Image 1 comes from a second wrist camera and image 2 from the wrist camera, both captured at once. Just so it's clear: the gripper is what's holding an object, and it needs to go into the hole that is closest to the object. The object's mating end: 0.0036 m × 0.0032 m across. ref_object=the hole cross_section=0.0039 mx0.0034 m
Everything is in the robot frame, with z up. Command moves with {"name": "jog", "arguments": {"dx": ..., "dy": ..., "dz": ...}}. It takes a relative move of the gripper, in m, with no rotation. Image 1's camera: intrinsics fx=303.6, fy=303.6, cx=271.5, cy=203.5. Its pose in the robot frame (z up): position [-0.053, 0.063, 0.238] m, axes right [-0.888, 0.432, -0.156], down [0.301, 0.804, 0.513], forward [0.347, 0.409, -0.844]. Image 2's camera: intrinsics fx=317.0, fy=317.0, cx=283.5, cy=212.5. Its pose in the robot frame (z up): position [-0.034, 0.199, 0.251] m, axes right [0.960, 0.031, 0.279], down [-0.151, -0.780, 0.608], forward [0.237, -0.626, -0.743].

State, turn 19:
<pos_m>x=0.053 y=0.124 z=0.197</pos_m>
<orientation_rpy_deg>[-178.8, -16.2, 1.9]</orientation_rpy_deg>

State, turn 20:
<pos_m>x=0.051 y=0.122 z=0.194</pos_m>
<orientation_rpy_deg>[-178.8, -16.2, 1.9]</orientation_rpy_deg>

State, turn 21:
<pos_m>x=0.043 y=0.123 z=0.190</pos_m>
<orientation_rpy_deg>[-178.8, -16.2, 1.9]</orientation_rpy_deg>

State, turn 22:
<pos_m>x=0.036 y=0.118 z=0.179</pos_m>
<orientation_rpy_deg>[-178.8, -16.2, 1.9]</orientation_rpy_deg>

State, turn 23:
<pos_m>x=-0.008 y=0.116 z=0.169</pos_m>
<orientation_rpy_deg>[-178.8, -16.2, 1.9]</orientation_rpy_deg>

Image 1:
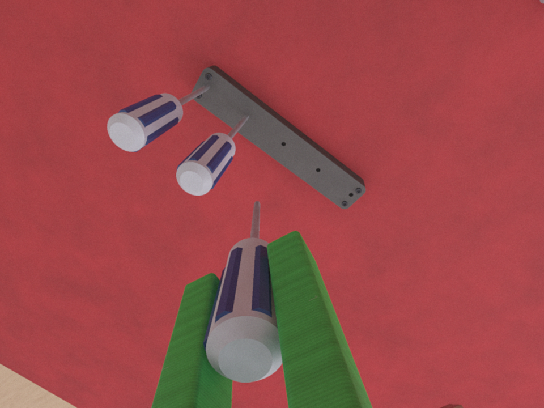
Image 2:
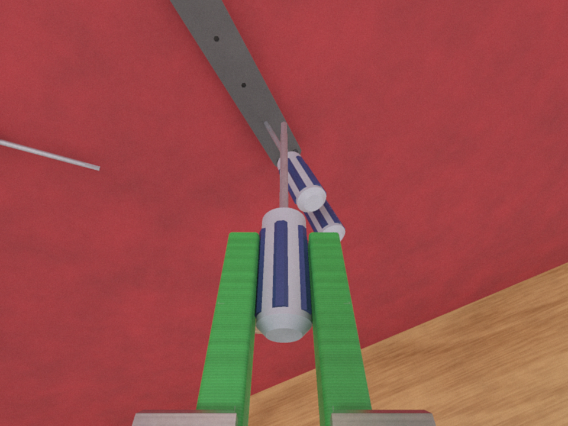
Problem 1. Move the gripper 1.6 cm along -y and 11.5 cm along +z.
{"name": "jog", "arguments": {"dx": 0.000, "dy": -0.016, "dz": 0.115}}
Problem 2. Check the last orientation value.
[-178.8, -16.2, 1.9]
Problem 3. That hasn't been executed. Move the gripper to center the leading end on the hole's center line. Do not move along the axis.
{"name": "jog", "arguments": {"dx": -0.007, "dy": -0.003, "dz": 0.000}}
